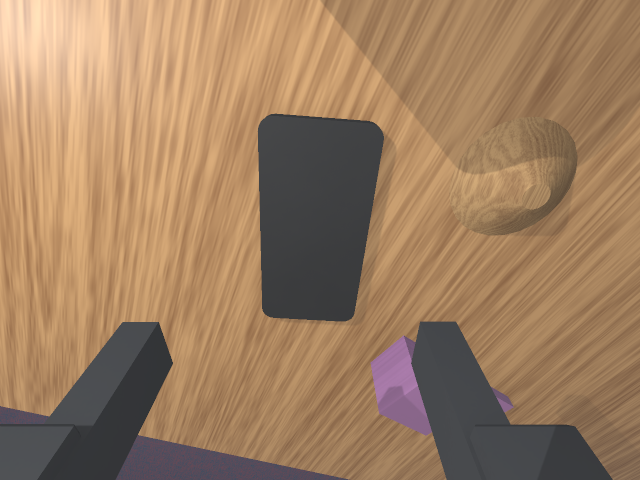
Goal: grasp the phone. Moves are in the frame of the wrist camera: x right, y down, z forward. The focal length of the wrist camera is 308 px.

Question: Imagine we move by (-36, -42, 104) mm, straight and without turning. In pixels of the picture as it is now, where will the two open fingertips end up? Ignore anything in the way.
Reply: (189, 229) and (313, 228)

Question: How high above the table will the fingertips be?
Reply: 16 mm

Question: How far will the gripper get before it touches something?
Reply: All the way

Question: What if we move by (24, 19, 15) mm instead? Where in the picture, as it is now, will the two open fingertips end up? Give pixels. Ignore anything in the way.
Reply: (248, 379) and (466, 379)

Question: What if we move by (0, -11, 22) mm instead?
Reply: (193, 297) and (398, 297)
